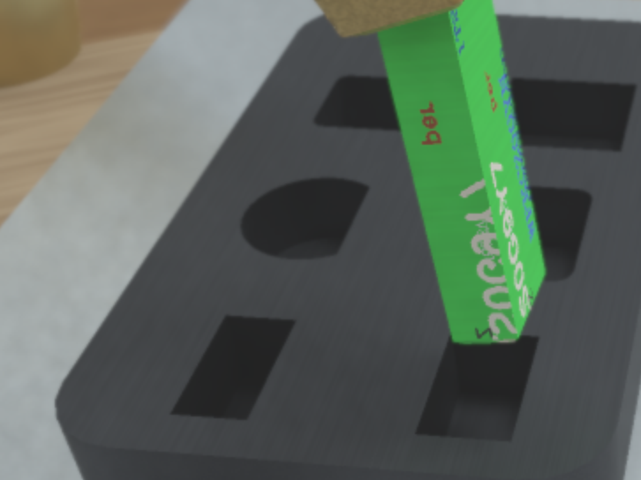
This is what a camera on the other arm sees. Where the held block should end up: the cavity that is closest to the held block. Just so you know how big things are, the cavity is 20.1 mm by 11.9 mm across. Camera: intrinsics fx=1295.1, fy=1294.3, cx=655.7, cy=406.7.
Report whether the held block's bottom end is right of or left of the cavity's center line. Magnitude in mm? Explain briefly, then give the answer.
Tip at [502, 312], cavity at [479, 383]
Gap along the axis ≈ 11.8 mm
Pushed straight in, it lands at [509, 385]
Its miss has a component of 29.5 px right
Scale that way ≈ 7.92 px/mm
Offset = 29.5 / 7.92 = 3.7 mm
=> 3.7 mm right
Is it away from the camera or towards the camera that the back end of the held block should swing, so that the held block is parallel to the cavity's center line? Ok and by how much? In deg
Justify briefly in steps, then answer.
Tip at [502, 312]
30 mm back along its center line: [450, 72]
If it were straight, that would be at [479, 89]
The difference has a component of 24.8 px away from the camera
At about 4.6 px/mm, that's 24.8 / 4.6 = 5.4 mm
Its back end leans asin(5.4 / 30) = 10° that way, so its tip points towards the camera
=> 10° towards
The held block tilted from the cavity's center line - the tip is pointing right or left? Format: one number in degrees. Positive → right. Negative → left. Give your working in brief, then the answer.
Tip at [502, 312]
30 mm back along its center line: [450, 72]
If it were straight, that would be at [479, 89]
The difference has a component of 27.7 px left
At about 9.45 px/mm, that's 27.7 / 9.45 = 2.9 mm
Its back end leans asin(2.9 / 30) = 6° that way, so its tip points right
=> 6
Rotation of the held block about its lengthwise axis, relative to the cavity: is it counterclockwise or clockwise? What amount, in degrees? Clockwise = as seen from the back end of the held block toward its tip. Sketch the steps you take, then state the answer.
Across its tip, its midline runs from [479, 313] to [525, 311]
Matched to the cavity, that would run from [479, 313] to [526, 311]
So it's rolled about 0°
=> 0°
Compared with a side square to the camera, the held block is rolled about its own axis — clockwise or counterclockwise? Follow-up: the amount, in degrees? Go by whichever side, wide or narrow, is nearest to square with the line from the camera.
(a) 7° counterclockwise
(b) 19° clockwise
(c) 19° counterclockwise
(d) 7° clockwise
b
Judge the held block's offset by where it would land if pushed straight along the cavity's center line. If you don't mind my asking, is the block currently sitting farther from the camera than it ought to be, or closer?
closer
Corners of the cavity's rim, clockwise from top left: [451, 330], [539, 336], [511, 441], [414, 434]
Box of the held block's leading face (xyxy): [464, 283, 537, 343]
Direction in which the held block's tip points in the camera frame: [0.12, 0.83, 0.55]
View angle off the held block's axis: 62°
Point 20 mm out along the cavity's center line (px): [464, 255]
